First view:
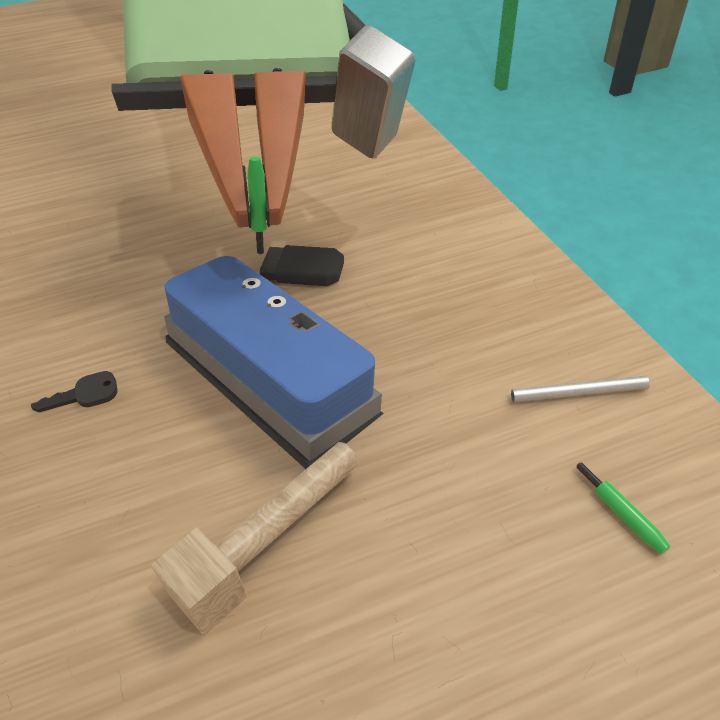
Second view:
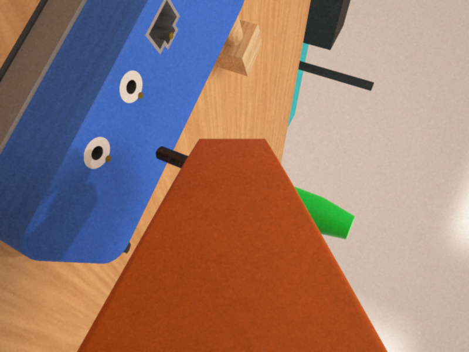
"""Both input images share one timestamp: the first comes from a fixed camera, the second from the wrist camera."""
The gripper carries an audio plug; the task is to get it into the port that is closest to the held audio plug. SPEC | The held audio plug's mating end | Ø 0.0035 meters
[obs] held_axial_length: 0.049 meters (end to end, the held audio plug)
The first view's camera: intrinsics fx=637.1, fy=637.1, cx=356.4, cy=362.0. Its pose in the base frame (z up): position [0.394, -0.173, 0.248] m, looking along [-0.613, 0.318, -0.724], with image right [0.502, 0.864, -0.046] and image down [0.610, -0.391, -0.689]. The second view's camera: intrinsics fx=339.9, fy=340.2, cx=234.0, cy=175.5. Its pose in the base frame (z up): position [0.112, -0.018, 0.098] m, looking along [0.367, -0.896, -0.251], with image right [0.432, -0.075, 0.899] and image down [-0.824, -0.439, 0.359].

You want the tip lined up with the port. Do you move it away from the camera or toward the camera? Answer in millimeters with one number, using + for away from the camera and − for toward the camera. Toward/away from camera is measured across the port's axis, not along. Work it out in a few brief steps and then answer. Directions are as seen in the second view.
The second view: tip at [158, 152], port at [97, 153]
The first view: tip at [260, 253], port at [251, 283]
Let g be the gap along the axis, d the offset away from the second view's camera, and s the offset downward in the second view
s ≈ -6.4 mm
In the second view it looks 13.1 mm out along the axis: 0.74 g + 0.67 d + 0.03 s = 13.1
In the first view it looks 14.5 mm out along the axis: 0.82 g - 0.36 d + 0.45 s = 14.5
Solving: g = 20.1 mm, d = -2.4 mm
Answer: 2.4

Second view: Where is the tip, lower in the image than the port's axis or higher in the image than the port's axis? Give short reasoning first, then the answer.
Tip at [158, 152], port at [97, 153]
Gap along the axis ≈ 20.1 mm
Pushed straight in, it lands at [100, 129]
Its miss has a component of 23.1 px up in the image
Scale that way ≈ 3.61 px/mm
Offset = 23.1 / 3.61 = 6.4 mm
Answer: Higher

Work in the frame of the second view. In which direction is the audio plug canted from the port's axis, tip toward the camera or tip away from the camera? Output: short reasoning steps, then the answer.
Tip at [158, 152]
30 mm back along its center line: [264, 193]
If it were straight, that would be at [266, 193]
The difference has a component of 1.4 px toward the camera
At about 1.13 px/mm, that's 1.4 / 1.13 = 1.2 mm
Its tail end leans asin(1.2 / 30) = 2° that way, so its tip points away from the camera
Answer: Away
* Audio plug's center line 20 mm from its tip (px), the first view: [258, 216]
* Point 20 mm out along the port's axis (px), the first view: [248, 250]
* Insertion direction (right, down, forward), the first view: [-0.03, 0.74, 0.68]
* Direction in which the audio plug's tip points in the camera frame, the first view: [-0.05, 0.76, 0.65]
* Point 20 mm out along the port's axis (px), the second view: [153, 176]
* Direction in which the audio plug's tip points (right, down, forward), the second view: [-0.86, -0.33, 0.38]
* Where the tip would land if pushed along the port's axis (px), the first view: [263, 285]
